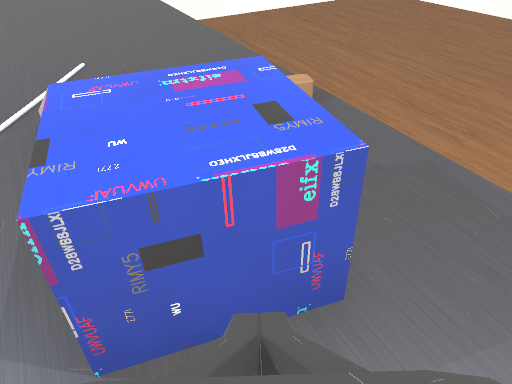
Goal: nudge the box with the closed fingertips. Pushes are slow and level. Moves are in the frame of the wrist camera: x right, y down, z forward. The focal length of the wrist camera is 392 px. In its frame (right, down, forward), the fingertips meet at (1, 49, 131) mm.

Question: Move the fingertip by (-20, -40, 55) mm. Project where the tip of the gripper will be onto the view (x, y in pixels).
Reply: (216, 210)

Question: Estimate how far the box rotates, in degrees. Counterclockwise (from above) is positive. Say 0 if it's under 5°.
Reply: 0
